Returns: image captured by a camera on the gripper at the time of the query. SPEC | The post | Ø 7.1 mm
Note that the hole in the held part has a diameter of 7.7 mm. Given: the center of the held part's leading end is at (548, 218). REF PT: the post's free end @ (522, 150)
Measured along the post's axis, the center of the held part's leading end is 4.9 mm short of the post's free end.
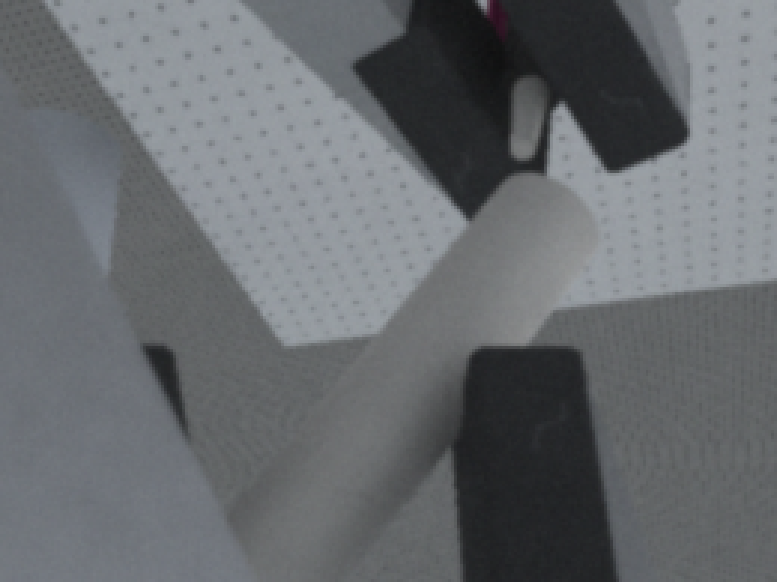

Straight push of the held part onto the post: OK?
No. Tilt the held part's back end 25 degrees to the right and 7 degrees toward the viewer, pivoting on its leading end. Shift the held part 3.1 mm to the left and 3.5 mm toward the viewer. Then slide it straight on.
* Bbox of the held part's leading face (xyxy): [498, 171, 600, 263]
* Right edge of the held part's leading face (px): (600, 242)
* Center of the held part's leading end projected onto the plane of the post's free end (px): (552, 184)
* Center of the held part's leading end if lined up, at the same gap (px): (518, 185)
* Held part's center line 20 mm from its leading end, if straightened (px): (530, 382)
